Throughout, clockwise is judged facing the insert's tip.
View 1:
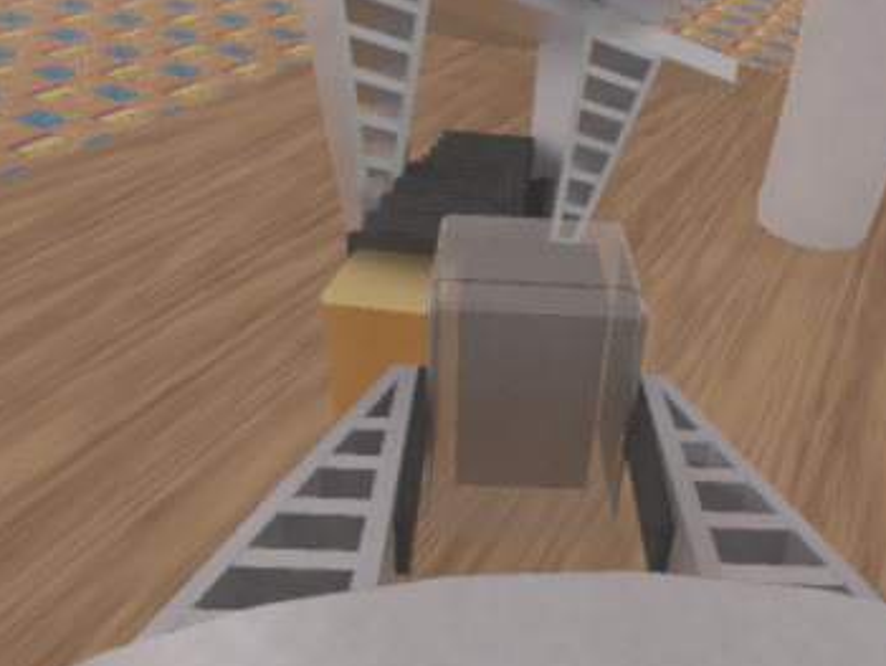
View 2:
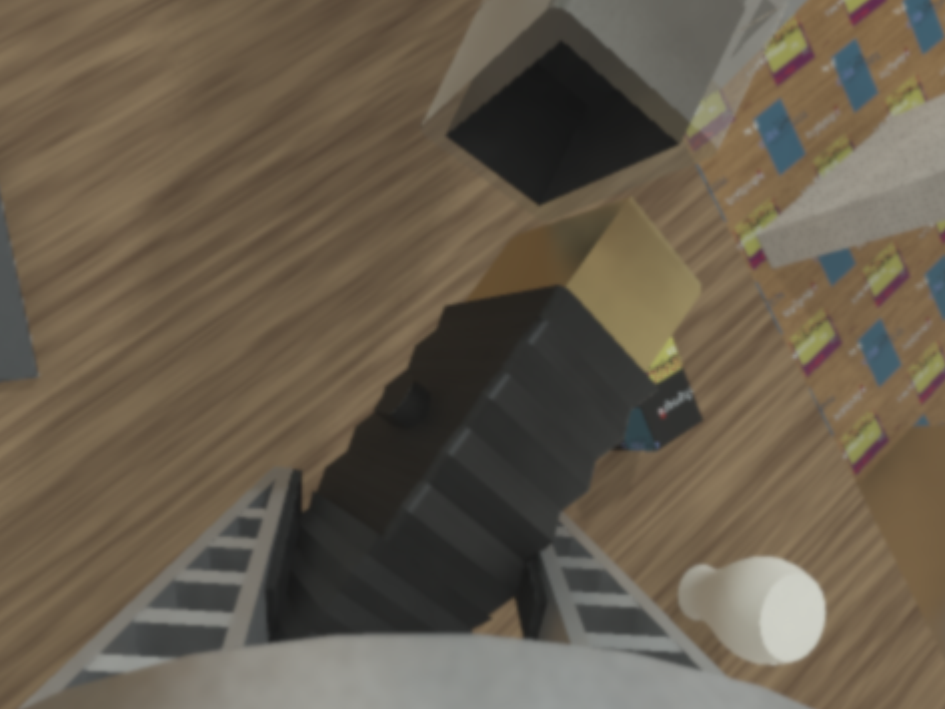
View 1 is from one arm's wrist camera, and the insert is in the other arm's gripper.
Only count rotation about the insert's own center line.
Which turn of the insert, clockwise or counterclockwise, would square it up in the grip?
Clockwise
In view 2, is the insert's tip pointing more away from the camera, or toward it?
Away
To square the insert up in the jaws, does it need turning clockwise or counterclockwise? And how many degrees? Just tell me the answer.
Clockwise, 24 degrees
